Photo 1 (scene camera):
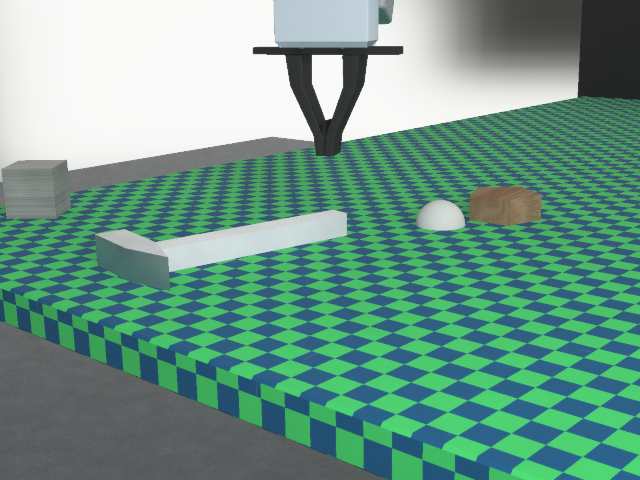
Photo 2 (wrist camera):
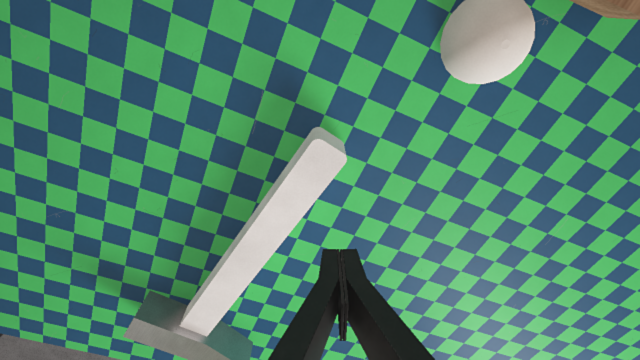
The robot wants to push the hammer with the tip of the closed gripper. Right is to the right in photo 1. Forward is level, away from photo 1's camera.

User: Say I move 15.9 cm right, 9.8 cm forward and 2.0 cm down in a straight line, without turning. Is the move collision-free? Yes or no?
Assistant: Yes
